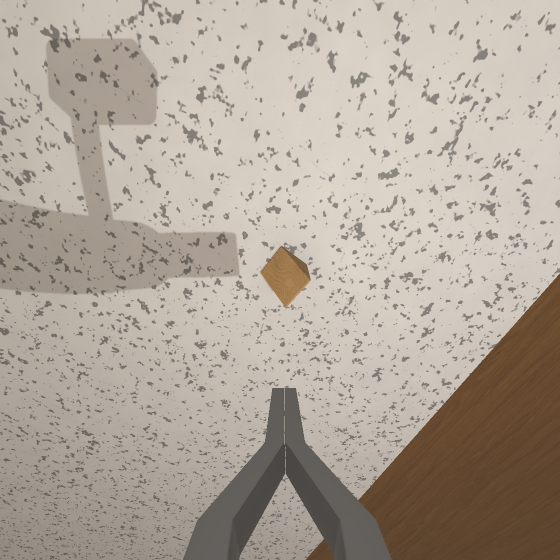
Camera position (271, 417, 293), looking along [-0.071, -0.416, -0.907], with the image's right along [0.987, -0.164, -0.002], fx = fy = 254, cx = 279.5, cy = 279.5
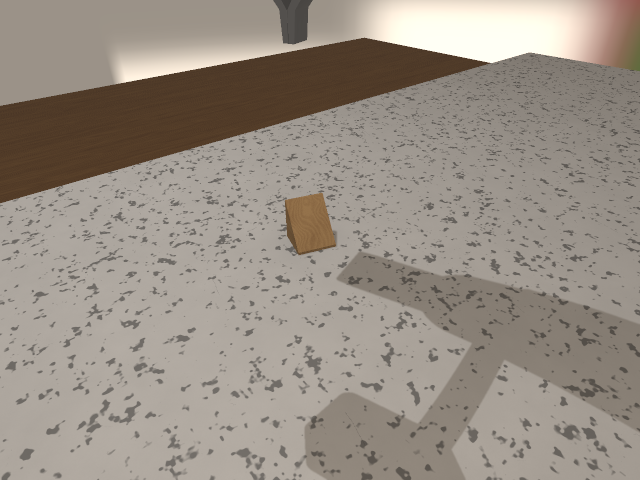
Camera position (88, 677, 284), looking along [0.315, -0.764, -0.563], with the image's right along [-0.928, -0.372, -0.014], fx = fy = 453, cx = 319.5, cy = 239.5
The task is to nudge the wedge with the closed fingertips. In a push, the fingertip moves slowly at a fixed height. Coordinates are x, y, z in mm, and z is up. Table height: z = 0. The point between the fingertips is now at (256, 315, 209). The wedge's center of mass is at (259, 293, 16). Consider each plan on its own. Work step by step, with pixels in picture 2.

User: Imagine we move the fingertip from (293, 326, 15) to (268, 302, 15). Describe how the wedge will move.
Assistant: Center of mass: (308, 226)
Path: (267, 236) to (298, 229)
The line of the push goes through the center of mass.
That leaves almost no lever to turn it.
Answer: It slides along with almost no turn.

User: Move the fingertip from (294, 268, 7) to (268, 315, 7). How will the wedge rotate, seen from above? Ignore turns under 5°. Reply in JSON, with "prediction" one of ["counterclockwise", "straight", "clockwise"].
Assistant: Center of mass: (308, 226)
Path: (290, 216) to (293, 242)
Looking along the push, its line passes 18 mm right of the center of mass.
Pushing on the right turns it counterclockwise.
Answer: {"prediction": "counterclockwise"}

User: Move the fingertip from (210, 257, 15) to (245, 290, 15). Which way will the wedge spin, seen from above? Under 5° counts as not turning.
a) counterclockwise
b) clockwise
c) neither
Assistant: Center of mass: (308, 226)
Path: (361, 219) to (322, 228)
Looking along the push, its line passes 7 mm left of the center of mass.
Pushing on the left turns it clockwise.
Answer: b

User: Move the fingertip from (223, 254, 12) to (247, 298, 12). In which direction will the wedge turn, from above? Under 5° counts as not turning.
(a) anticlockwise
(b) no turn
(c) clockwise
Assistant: Center of mass: (308, 226)
Path: (351, 218) to (317, 234)
Looking along the push, its line passes 13 mm left of the center of mass.
Pushing on the left turns it clockwise.
Answer: c

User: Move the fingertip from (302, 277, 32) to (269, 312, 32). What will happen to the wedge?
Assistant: Center of mass: (308, 226)
Path: (279, 199) to (293, 220)
Looking along the push, its line passes 20 mm right of the center of mass.
Pushing on the right turns it counterclockwise.
Answer: It slides, and turns counterclockwise by about 50° (seen from above).

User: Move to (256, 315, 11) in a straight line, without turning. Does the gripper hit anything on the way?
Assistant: Path of the gripper's tip: (295, 41) to (303, 241)
Height above the table: 209 mm to 11 mm
After 186 mm, a finger hits the wedge at (303, 225).
Answer: Yes

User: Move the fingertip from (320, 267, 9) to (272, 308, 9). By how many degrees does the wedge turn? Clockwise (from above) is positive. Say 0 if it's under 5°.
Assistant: Center of mass: (308, 226)
Path: (270, 210) to (293, 236)
Looking along the push, its line passes 19 mm right of the center of mass.
Pushing on the right turns it counterclockwise.
Answer: -55
